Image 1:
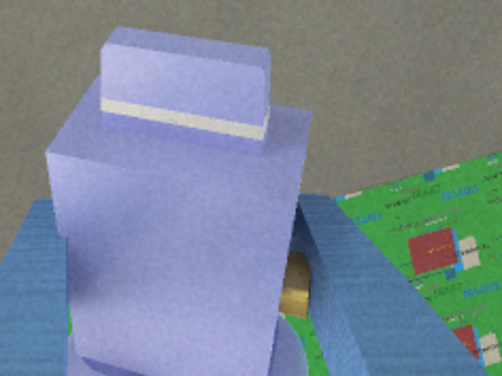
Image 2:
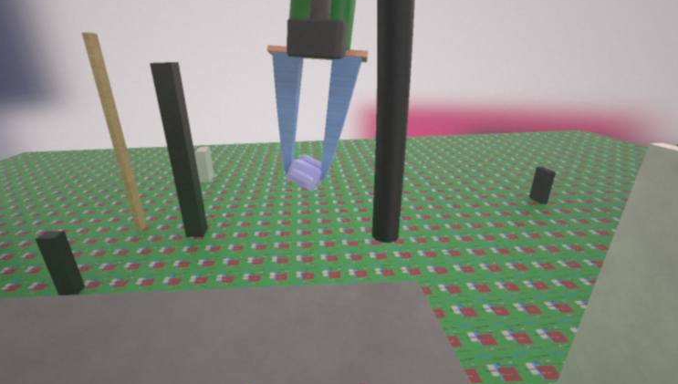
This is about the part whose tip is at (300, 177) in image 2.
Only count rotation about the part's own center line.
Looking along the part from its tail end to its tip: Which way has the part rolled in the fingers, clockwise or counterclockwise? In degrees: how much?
20.5° counterclockwise
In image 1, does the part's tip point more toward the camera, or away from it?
toward
